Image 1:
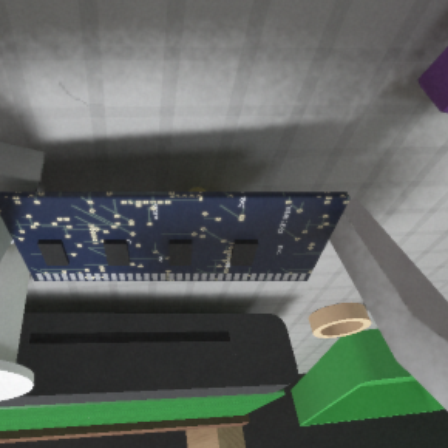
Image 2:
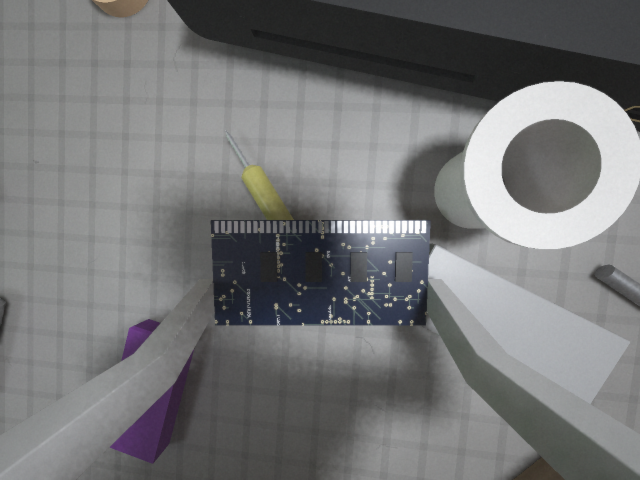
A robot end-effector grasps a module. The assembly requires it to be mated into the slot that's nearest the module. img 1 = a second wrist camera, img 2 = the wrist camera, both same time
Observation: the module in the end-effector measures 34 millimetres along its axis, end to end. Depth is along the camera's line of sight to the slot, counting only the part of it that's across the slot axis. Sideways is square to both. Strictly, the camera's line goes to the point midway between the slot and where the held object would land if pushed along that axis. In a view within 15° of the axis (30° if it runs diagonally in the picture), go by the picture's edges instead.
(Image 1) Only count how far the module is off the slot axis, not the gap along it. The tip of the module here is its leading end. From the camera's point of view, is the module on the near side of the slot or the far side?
The near side.
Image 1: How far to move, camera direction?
2 mm away from the camera.
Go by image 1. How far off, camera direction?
2 mm too close to the camera.
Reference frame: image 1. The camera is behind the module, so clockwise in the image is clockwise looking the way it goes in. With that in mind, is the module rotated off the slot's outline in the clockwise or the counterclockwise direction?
It's rotated off in the clockwise direction.
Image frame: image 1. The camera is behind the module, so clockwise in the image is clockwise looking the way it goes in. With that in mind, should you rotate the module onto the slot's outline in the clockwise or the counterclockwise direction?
Rotate it in the counterclockwise direction.
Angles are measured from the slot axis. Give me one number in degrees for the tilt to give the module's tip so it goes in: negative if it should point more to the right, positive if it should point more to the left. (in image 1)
+13°
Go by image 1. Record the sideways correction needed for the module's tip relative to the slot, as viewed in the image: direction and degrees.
Left, 13°
